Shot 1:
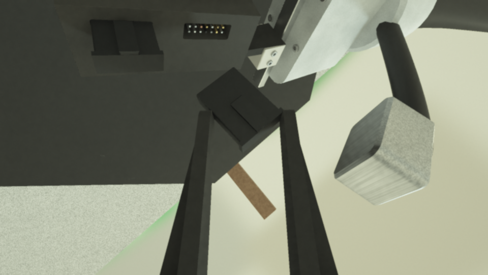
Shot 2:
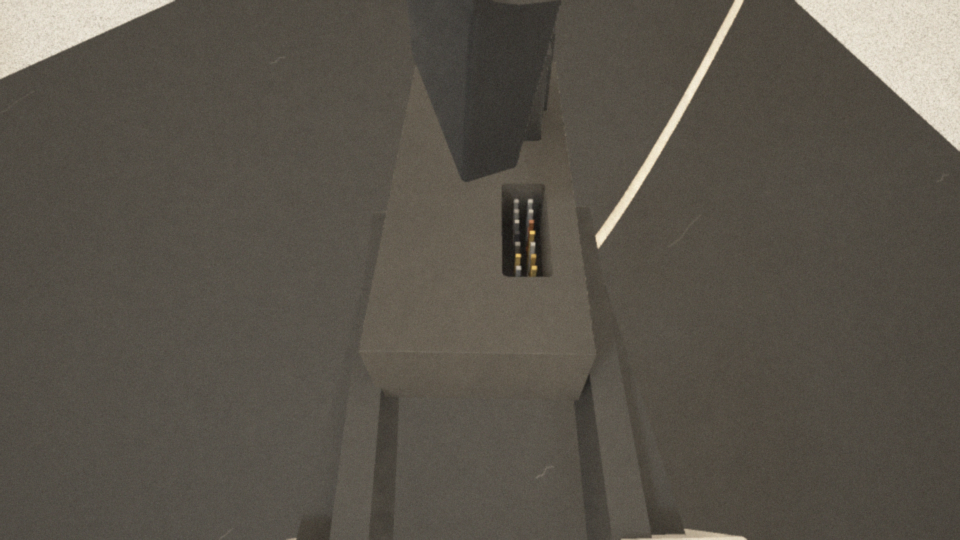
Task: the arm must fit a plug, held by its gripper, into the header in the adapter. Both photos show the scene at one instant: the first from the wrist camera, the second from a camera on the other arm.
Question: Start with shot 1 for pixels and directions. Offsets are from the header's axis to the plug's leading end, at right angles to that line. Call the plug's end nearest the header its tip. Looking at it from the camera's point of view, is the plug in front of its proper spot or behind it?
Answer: behind

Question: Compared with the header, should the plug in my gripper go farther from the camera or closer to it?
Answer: It should go closer to the camera.

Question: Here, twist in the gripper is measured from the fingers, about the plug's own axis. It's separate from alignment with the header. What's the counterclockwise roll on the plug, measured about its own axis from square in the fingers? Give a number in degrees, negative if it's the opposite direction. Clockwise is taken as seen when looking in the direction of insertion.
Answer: 1

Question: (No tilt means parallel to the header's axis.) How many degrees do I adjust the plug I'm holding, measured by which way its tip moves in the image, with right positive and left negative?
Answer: 21°

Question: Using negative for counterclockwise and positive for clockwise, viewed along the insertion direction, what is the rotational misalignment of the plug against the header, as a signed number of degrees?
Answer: -22°

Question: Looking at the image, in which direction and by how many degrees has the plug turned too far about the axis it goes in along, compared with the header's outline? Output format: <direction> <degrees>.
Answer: counterclockwise 22

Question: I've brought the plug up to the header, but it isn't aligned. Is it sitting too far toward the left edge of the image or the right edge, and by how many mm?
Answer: The left edge, 4.9 mm

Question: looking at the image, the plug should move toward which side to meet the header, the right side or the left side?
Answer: the right side

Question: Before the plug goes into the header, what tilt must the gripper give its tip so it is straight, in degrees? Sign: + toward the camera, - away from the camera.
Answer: -6°

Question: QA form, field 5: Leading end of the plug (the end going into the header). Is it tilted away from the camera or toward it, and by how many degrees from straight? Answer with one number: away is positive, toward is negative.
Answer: -6°
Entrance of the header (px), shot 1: (207, 31)
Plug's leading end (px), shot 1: (216, 85)
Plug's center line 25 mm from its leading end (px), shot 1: (255, 124)
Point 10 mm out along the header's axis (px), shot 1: (214, 48)
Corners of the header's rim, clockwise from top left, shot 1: (184, 22), (231, 24), (227, 39), (182, 39)
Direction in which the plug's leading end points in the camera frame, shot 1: [-0.66, -0.69, 0.28]
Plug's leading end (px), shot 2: (463, 108)
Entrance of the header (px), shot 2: (525, 226)
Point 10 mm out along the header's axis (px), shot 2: (529, 180)
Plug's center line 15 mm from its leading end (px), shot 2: (467, 17)
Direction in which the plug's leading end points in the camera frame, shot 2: [-0.06, 0.28, 0.96]
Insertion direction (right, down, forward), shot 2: [0.01, 0.61, 0.79]
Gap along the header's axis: 2.17 cm
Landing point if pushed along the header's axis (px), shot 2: (468, 222)
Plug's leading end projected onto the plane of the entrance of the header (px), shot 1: (202, 49)

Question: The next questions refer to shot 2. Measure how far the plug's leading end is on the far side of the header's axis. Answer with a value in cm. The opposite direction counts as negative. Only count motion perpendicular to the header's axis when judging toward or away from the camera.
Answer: 0.06
